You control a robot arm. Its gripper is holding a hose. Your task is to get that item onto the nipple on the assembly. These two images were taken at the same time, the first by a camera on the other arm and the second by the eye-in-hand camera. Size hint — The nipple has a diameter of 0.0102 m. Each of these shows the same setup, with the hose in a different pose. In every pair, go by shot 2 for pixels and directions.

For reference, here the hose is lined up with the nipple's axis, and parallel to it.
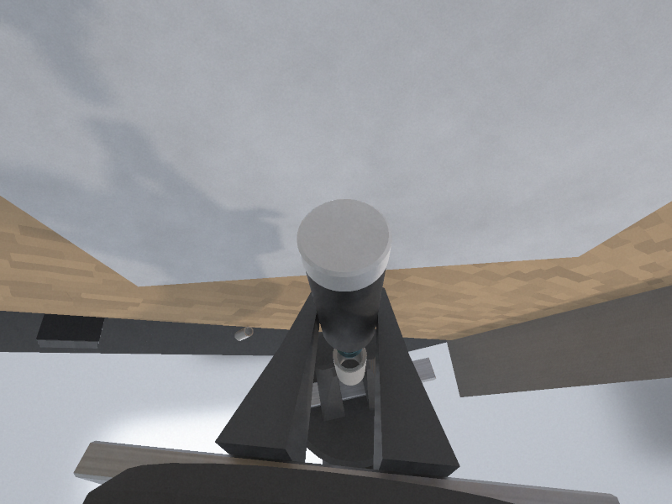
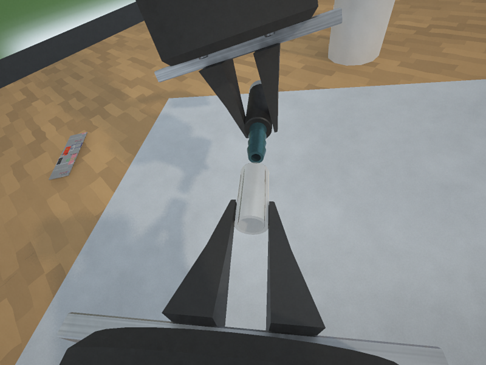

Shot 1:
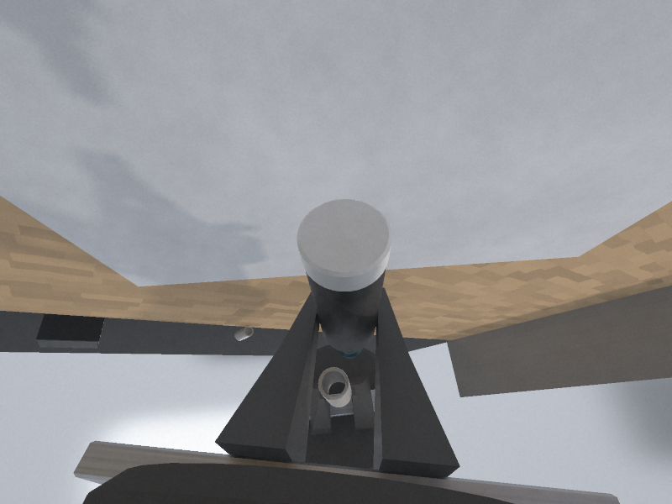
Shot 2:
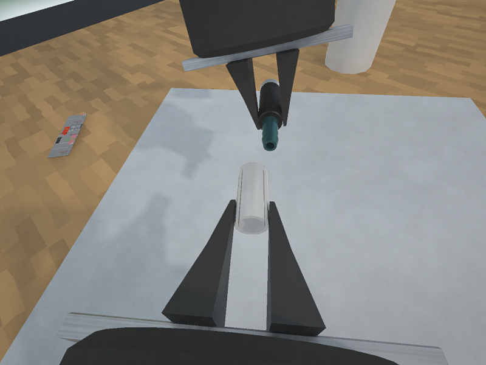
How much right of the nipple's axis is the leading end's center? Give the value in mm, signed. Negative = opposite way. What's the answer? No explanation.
-8.4
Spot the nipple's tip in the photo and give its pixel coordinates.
[270, 145]
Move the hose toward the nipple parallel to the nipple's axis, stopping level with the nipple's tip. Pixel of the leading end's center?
[255, 135]

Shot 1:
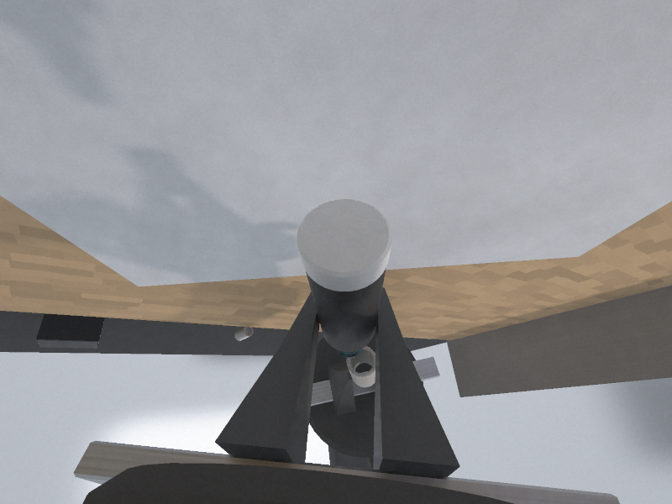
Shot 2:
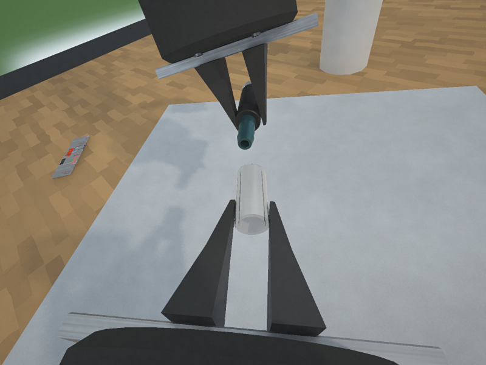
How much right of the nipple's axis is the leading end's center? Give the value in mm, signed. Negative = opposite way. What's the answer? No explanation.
5.3
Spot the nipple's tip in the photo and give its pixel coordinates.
[244, 143]
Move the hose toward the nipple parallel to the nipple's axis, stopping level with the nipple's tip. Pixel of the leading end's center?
[254, 144]

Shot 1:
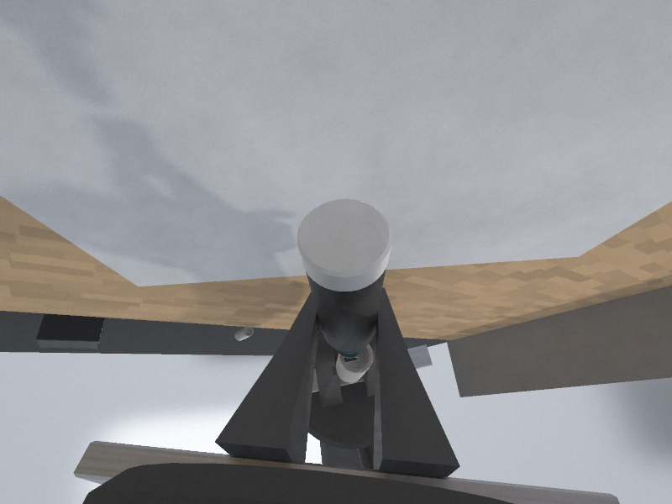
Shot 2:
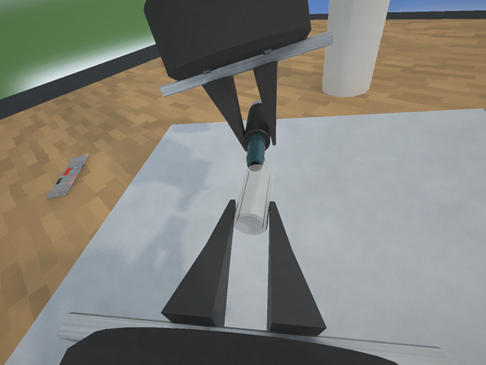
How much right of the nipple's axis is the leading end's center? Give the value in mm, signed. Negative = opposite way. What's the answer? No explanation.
2.5
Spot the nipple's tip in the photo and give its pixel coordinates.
[254, 165]
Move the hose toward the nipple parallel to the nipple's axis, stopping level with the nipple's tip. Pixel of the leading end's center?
[259, 164]
